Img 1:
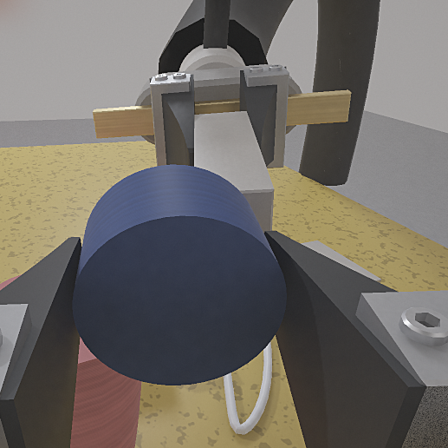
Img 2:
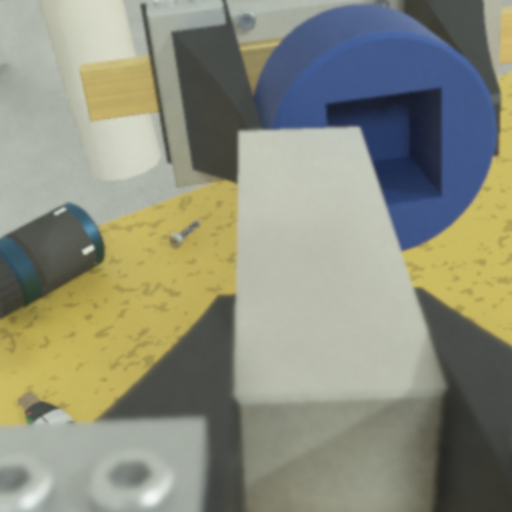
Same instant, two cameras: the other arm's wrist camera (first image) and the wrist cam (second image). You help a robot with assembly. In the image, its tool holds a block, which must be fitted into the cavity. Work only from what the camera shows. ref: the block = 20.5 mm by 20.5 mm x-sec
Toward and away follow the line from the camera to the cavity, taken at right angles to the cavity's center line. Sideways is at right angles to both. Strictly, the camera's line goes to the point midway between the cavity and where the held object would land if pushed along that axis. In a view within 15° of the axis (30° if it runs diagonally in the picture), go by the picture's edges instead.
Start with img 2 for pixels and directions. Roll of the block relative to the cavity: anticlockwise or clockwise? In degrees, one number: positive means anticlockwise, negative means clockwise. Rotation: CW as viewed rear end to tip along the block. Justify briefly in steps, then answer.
Across its tip, its midline runs from [245, 186] to [354, 182]
Matched to the cavity, that would run from [245, 189] to [354, 178]
So it's rolled about 4° clockwise
So: -4

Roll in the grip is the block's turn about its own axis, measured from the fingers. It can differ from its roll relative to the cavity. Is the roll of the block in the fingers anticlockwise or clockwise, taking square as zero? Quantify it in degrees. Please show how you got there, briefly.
Across its tip, its midline runs from [245, 186] to [354, 182]
Square in the fingers, that would run from [245, 186] to [354, 182]
So it's rolled about 0°
So: 0°

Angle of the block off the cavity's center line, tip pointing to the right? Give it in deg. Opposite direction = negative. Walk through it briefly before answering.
Tip at [299, 184]
50 mm back along its center line: [320, 335]
If it were straight, that would be at [363, 328]
The difference has a component of 40.1 px to the left
At about 7.75 px/mm, that's 40.1 / 7.75 = 5.2 mm
Its rear end leans asin(5.2 / 50) = 6° that way, so its tip points to the right
So: 6

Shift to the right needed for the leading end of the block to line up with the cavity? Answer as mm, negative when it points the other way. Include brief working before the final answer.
Tip at [299, 184], cavity at [385, 152]
Gap along the axis ≈ 8.7 mm
Pushed straight in, it lands at [292, 166]
Its miss has a component of 88.4 px to the left
Scale that way ≈ 5.42 px/mm
Offset = 88.4 / 5.42 = 16.3 mm
So: 16.3
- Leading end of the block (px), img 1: [233, 226]
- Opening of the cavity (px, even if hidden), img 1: [169, 244]
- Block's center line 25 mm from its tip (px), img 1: [228, 188]
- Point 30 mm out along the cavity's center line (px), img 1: [163, 194]
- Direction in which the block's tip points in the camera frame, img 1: [-0.10, 0.52, -0.85]
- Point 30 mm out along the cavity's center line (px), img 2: [433, 216]
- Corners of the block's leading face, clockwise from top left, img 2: [242, 133], [355, 129], [353, 231], [247, 235]
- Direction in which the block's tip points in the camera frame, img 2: [-0.03, -0.52, 0.85]
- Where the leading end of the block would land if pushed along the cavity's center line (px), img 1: [239, 243]

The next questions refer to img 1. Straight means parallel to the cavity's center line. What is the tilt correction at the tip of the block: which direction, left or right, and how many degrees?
Right, 6°
